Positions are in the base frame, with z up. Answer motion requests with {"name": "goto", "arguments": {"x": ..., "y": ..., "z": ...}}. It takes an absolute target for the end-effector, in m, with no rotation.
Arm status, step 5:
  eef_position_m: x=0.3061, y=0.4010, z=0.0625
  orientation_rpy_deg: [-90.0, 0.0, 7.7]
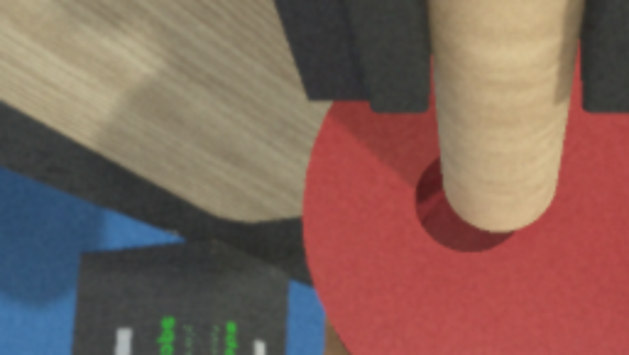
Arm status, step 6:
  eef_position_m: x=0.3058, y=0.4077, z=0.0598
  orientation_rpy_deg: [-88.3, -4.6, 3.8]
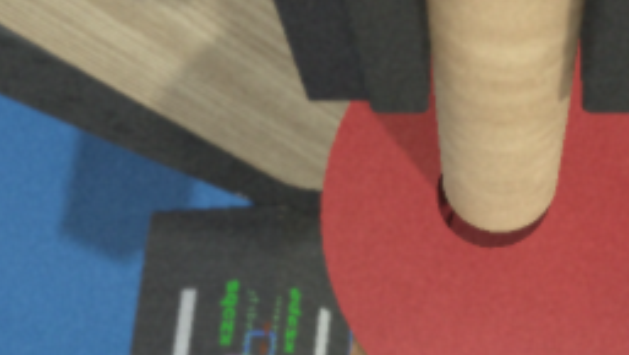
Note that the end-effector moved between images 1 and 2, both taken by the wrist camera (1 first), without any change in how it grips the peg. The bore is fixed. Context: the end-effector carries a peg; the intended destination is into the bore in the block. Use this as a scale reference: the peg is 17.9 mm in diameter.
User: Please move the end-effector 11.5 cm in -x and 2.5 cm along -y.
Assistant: {"name": "goto", "arguments": {"x": 0.1908, "y": 0.3827, "z": 0.0598}}
